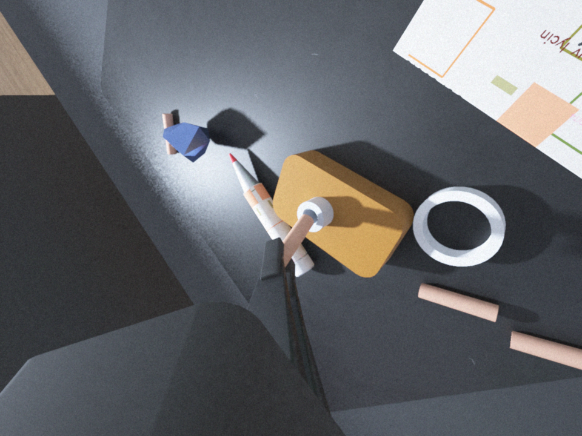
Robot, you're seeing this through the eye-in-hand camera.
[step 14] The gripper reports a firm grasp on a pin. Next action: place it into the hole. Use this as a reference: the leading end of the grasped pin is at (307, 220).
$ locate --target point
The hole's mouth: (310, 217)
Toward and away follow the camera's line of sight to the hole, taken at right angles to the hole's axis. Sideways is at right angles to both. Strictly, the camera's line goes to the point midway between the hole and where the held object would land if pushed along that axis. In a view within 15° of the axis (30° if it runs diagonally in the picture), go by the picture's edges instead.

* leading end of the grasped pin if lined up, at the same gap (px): (306, 219)
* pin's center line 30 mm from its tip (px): (284, 253)
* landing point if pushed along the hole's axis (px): (310, 218)
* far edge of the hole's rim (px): (305, 219)
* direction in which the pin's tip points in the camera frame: [0.46, -0.62, 0.63]
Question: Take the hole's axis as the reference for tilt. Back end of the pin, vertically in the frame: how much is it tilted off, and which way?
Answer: 19°, down
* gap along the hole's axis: 4.0 mm
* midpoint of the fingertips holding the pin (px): (280, 253)
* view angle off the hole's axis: 40°
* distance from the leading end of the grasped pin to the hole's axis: 0.8 mm
